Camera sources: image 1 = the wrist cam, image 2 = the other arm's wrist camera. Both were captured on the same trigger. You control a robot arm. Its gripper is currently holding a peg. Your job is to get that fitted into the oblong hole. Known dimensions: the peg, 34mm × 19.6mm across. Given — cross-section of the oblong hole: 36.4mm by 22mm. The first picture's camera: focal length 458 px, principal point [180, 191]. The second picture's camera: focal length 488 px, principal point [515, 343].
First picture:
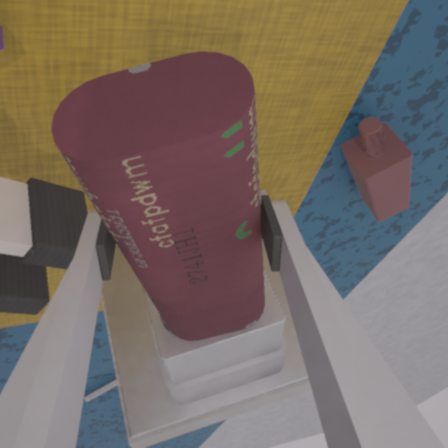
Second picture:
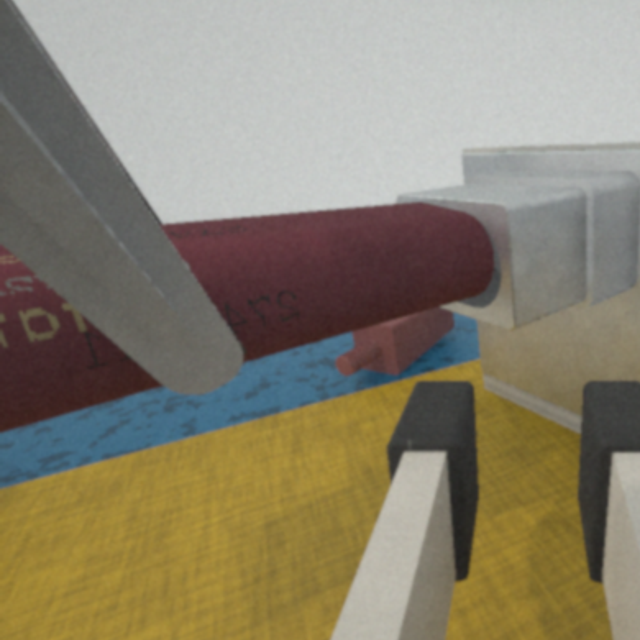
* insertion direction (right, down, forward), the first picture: [0.11, 0.63, 0.77]
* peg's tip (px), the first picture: [214, 306]

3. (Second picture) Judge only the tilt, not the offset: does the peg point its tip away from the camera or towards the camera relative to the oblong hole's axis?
away

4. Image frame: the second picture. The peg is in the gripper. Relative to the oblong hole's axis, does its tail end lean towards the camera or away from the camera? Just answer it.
towards
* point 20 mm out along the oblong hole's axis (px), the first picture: [207, 272]
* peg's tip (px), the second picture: [442, 248]
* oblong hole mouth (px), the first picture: [211, 301]

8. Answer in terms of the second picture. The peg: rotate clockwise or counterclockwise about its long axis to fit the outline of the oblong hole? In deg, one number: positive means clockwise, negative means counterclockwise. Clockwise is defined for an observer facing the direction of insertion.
-5.9

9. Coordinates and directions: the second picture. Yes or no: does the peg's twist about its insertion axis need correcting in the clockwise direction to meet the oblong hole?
No
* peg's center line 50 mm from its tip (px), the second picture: [213, 290]
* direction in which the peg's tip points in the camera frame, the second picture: [0.66, -0.27, 0.70]
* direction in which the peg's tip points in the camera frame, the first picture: [0.17, 0.55, 0.82]
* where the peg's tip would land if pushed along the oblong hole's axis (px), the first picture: [214, 308]
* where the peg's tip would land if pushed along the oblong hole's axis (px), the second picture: [448, 247]

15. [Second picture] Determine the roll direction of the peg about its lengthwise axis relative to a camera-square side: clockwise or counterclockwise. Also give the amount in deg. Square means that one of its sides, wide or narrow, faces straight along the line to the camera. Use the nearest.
clockwise, 18.4°

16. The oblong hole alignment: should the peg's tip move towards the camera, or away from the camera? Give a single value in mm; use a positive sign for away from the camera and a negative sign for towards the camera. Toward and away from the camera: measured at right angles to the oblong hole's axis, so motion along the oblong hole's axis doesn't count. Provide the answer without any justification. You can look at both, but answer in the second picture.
+1
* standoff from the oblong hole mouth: 2 mm
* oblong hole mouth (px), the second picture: [450, 258]

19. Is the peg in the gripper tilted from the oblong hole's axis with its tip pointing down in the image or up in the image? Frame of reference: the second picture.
down

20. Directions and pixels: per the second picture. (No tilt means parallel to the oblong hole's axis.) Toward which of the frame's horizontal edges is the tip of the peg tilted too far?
Toward the bottom edge
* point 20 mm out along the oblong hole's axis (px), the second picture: [377, 277]

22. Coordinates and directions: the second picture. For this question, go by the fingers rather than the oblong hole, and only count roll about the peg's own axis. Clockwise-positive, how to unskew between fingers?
+8.6°

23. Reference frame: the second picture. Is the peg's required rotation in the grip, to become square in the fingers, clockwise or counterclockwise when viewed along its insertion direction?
Clockwise
